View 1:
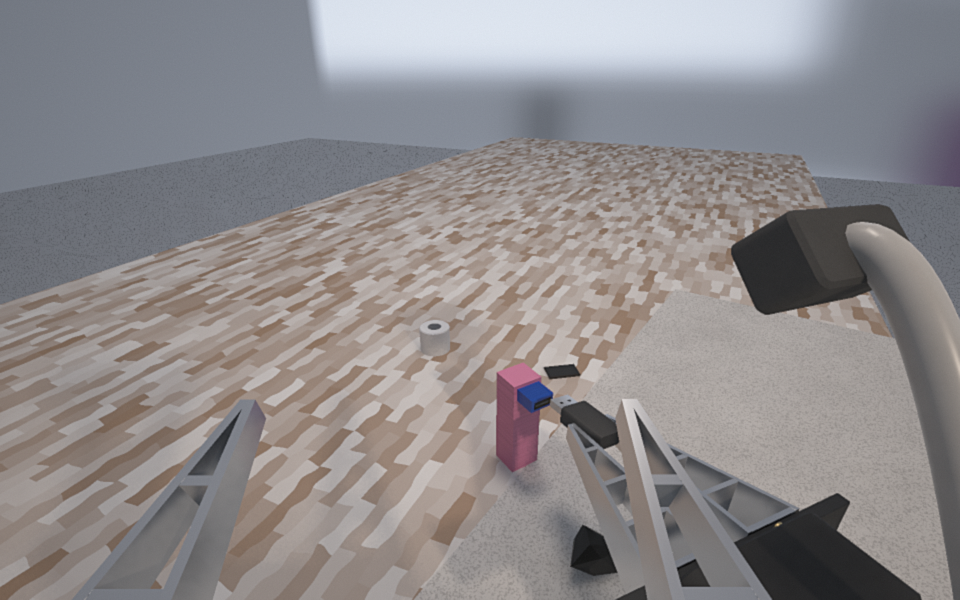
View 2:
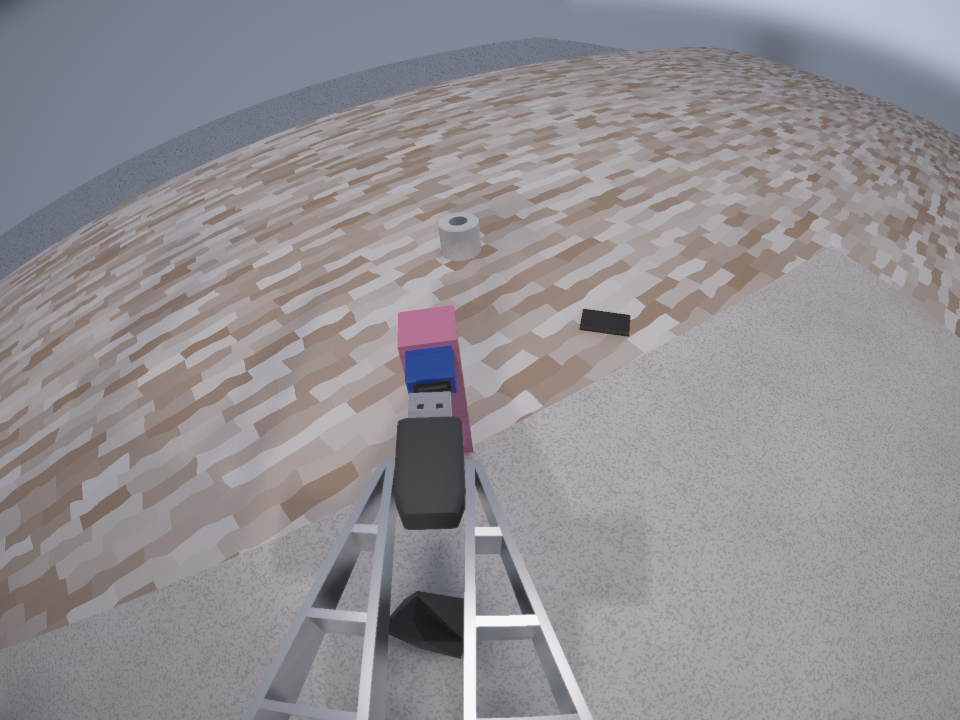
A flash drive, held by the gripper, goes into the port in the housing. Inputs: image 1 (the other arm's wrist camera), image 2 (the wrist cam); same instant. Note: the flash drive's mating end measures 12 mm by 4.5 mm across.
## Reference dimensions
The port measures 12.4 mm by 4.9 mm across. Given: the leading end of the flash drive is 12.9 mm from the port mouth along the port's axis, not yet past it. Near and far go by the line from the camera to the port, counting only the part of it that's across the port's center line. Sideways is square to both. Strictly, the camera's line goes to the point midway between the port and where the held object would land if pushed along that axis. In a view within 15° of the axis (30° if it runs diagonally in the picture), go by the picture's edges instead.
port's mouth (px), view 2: (431, 387)
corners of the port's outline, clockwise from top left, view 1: (534, 403), (551, 396), (551, 403), (534, 410)
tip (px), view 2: (430, 397)
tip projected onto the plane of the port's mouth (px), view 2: (428, 365)
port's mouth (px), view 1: (542, 403)
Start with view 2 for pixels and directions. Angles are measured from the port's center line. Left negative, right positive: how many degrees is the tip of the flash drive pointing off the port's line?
2.6°
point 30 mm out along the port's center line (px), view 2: (436, 465)
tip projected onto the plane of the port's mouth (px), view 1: (544, 388)
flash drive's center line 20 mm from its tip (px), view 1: (582, 418)
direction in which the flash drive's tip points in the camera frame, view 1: [-0.50, -0.32, 0.81]
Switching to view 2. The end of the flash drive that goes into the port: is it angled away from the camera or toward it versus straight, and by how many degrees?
Away from the camera, 2.7°
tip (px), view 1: (558, 400)
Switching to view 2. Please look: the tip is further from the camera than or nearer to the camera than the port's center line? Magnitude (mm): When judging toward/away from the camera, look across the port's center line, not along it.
9.9 mm nearer
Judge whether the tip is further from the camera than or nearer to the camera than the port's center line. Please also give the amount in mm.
9.9 mm nearer
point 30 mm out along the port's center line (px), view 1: (577, 432)
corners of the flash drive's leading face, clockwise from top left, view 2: (408, 392), (450, 390), (451, 401), (410, 403)
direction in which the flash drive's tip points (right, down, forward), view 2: [-0.06, -0.66, 0.75]
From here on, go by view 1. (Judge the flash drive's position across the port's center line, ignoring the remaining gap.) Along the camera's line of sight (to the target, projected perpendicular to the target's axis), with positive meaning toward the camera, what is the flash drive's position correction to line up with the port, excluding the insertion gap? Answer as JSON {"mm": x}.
{"mm": -7.1}
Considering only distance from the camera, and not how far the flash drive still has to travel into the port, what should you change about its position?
Move it farther from the camera
